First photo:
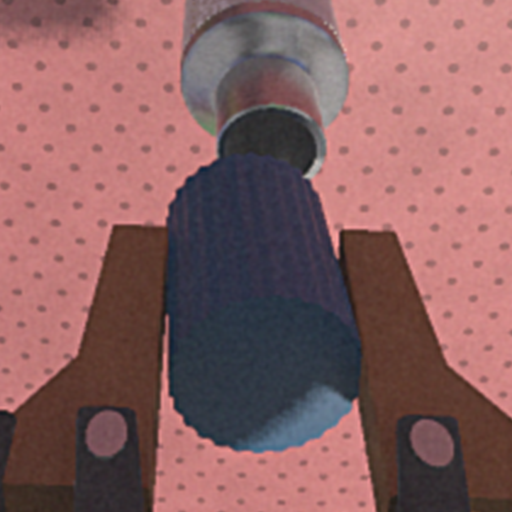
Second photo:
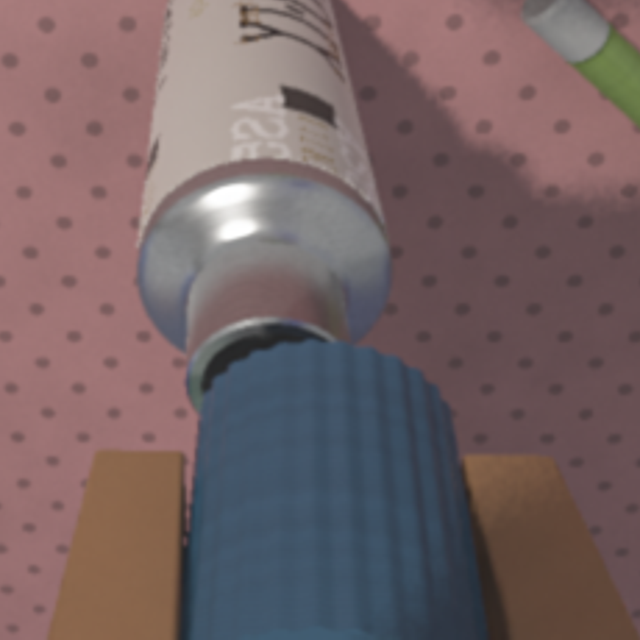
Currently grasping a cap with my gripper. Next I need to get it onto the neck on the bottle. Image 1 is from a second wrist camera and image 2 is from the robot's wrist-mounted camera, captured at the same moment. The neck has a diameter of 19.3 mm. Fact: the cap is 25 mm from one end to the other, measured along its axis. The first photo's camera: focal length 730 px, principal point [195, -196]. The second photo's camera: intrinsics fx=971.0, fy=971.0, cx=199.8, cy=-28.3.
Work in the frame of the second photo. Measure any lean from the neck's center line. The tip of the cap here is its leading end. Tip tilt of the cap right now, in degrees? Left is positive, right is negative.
-4°

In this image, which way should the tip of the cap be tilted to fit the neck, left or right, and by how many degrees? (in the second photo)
Left, 4 degrees

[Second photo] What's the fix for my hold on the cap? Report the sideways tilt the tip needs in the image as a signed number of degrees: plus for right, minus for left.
-4°

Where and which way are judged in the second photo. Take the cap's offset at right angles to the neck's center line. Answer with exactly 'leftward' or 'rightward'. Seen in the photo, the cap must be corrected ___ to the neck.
leftward

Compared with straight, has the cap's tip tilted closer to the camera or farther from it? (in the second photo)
Closer to the camera.

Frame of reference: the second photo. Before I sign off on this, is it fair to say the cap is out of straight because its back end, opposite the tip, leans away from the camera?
Yes

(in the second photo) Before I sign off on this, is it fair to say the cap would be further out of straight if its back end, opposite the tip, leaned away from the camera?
Yes

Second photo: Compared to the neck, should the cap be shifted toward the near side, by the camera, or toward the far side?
Toward the far side, 4.3 mm.

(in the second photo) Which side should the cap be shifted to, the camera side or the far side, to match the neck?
The far side, 4.3 mm.

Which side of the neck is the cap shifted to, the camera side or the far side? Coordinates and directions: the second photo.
The camera side, 4.3 mm.
